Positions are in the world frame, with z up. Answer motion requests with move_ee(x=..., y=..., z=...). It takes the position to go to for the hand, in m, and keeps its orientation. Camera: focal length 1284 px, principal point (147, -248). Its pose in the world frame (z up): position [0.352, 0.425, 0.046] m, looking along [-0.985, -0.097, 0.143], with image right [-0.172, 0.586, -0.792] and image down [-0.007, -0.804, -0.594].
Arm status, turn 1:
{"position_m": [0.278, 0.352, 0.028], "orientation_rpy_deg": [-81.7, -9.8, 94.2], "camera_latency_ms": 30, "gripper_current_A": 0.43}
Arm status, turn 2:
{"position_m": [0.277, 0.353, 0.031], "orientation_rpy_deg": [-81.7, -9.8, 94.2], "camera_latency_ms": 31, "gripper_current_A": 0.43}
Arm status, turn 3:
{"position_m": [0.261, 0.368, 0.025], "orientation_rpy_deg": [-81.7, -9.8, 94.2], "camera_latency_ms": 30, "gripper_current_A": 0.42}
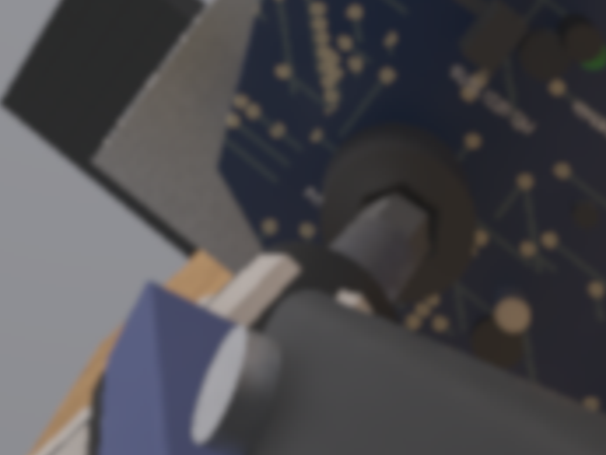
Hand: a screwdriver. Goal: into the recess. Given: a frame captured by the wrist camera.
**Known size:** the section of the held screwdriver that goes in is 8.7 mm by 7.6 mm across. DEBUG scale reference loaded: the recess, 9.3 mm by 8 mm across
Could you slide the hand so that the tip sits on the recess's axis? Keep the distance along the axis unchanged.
move_ee(x=0.261, y=0.368, z=0.025)
